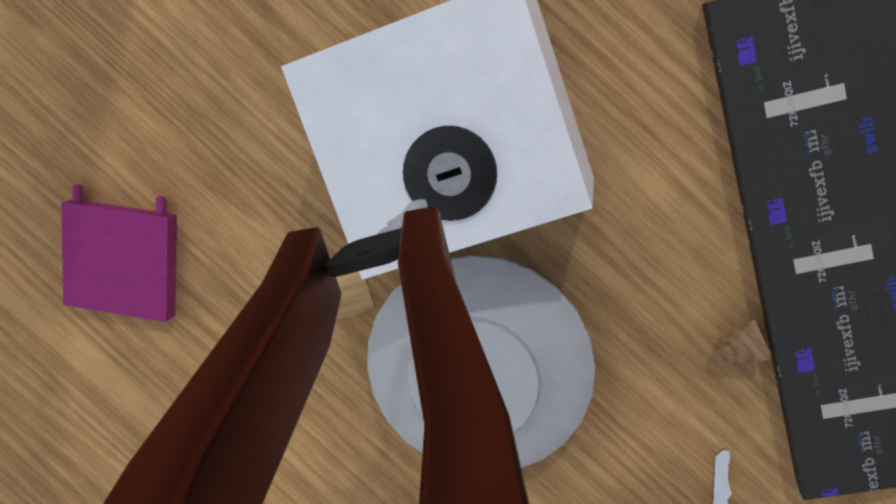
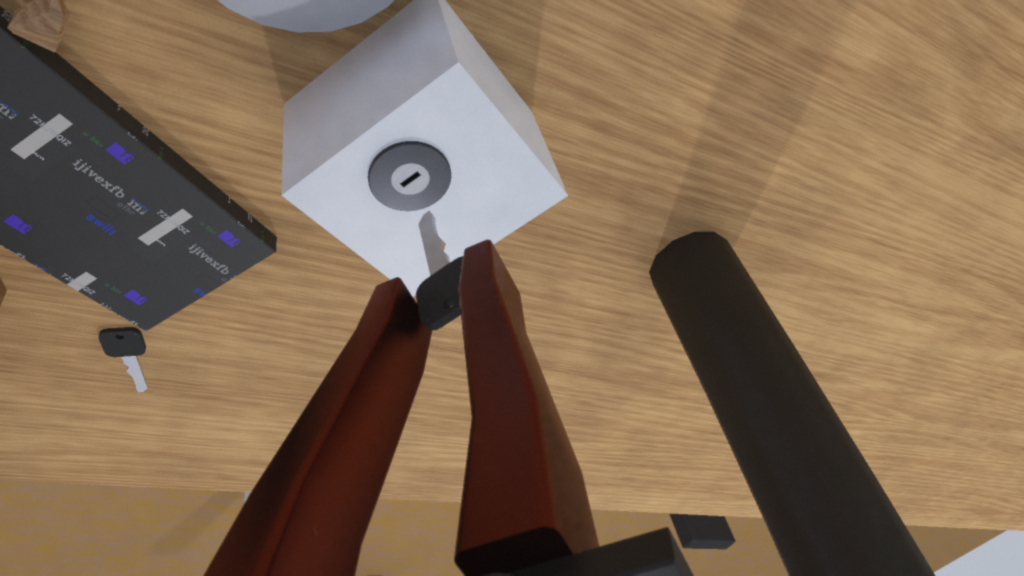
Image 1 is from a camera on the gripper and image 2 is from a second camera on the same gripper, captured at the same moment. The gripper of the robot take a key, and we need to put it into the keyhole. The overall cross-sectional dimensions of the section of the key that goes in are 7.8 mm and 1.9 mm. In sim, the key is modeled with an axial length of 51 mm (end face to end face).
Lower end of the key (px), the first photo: (416, 203)
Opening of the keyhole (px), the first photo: (449, 174)
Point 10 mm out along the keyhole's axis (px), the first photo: (443, 179)
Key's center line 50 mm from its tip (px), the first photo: (361, 262)
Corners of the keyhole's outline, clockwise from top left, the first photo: (435, 174), (460, 166), (462, 173), (438, 181)
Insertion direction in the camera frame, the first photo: [0.18, -0.24, 0.95]
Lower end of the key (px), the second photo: (428, 214)
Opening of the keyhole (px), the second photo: (410, 179)
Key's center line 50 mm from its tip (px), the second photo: (453, 311)
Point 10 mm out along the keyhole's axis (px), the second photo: (413, 196)
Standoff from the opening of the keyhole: 27.3 mm
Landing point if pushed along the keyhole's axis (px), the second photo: (418, 166)
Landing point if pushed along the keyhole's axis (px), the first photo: (434, 187)
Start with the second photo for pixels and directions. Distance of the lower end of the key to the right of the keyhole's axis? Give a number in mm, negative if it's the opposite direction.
3.7
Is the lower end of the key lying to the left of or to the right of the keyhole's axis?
Right
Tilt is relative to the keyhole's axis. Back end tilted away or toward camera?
toward
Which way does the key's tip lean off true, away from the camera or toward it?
Away
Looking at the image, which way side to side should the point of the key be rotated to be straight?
Right
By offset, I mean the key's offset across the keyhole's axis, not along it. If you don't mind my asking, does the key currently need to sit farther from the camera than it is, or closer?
farther
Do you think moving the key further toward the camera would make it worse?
Yes
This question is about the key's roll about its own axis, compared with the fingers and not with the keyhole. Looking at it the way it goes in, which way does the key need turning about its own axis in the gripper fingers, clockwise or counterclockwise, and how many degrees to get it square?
7° clockwise
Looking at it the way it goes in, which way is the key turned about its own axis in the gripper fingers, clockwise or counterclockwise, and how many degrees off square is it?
7° counterclockwise
